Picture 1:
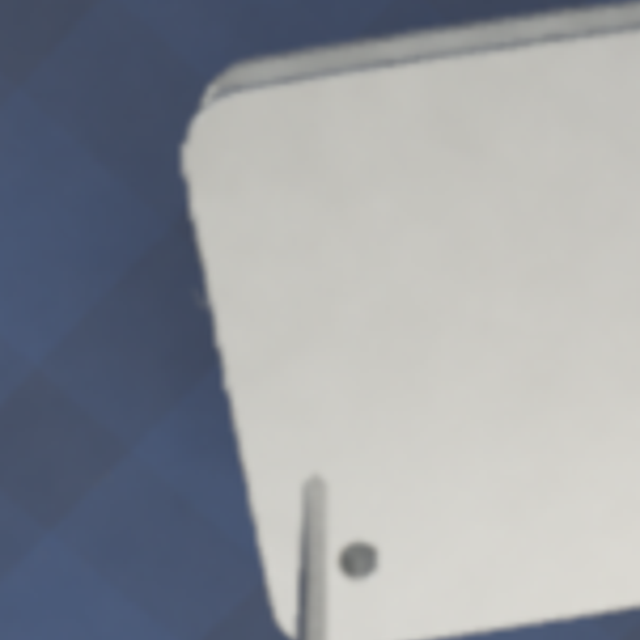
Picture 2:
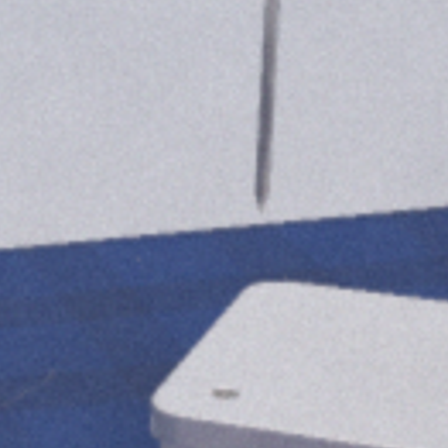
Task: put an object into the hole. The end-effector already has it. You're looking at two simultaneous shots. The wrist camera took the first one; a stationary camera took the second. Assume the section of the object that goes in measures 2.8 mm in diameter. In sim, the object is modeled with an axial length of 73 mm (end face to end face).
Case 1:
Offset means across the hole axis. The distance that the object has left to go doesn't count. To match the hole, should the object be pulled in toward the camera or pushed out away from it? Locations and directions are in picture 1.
Pushed out

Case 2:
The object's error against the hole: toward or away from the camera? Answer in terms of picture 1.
Toward

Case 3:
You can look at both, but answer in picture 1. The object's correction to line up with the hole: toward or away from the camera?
Away

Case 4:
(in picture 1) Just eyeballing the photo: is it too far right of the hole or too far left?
It's too far left.

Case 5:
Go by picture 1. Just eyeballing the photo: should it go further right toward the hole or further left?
It should go further right.

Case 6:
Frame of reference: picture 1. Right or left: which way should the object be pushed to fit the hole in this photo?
It should be pushed to the right.
